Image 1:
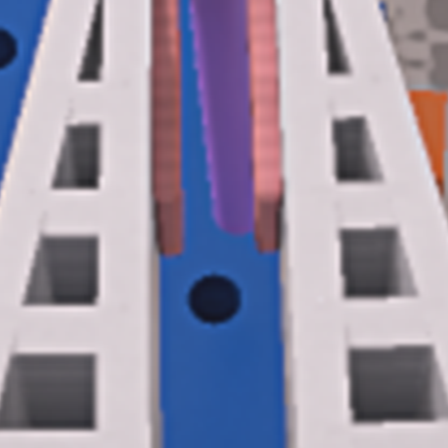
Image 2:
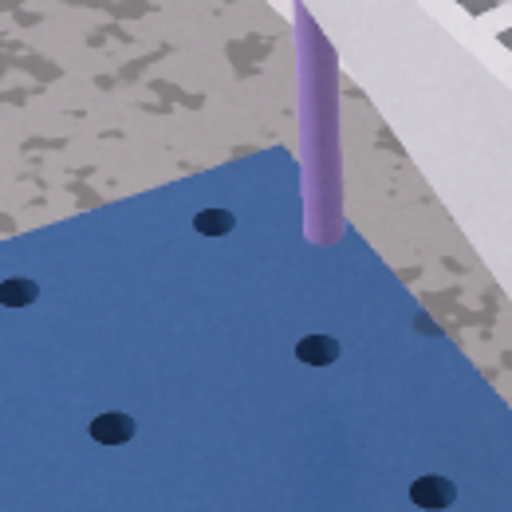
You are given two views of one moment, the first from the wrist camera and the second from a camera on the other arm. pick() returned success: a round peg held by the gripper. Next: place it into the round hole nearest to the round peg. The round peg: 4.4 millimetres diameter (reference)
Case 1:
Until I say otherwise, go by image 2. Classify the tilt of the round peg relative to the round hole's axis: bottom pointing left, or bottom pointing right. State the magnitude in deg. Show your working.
Bottom at (324, 235)
20 mm back along its center line: (318, 90)
If it were straight, that would be at (322, 86)
The difference has a component of 4.0 px left
At about 9.78 px/mm, that's 4.0 / 9.78 = 0.4 mm
Its tail end leans asin(0.4 / 20) = 1° that way, so its bottom points right
Answer: 1° right

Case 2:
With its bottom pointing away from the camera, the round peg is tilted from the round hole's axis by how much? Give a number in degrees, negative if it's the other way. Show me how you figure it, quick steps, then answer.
If it were straight, the round peg would be seen about 50° from end-on
It's seen about 48° from end-on
Its tail end leans 50 - 48 = 2° closer to the camera, so its bottom points farther from the camera
Answer: 2

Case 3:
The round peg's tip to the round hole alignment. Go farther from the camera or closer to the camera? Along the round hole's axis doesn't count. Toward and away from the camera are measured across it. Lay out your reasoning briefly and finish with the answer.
Image 2: bottom at (324, 235), round hole at (318, 350)
Image 1: bottom at (238, 215), round hole at (214, 299)
Let g be the gap along the axis, d the offset away from image 2's camera, and s the offset to the right in image 2
s ≈ 0.9 mm
In image 2 it looks 12.3 mm out along the axis: 0.73 g + 0.68 d = 12.3
In image 1 it looks 2.3 mm across the axis (right is positive): 0.58 d + 0.81 s = 2.3
Solving: g = 14.3 mm, d = 2.7 mm
Answer: Closer
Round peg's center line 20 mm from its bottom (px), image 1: (229, 107)
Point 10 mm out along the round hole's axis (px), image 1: (213, 254)
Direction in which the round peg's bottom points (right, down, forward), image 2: [0.01, 0.67, 0.74]
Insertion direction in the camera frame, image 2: [-0.01, 0.69, 0.72]
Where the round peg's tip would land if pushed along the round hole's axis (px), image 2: (325, 332)
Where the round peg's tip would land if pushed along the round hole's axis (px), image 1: (239, 281)

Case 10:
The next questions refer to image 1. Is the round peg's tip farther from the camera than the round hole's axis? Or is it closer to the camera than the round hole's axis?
Farther

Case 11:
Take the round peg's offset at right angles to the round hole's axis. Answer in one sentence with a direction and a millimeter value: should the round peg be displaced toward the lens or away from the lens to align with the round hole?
It should be displaced 1.8 mm toward the lens.

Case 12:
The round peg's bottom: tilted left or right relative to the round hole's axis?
Right

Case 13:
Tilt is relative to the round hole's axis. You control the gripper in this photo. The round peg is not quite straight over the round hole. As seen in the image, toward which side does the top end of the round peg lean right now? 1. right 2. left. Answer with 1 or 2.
2
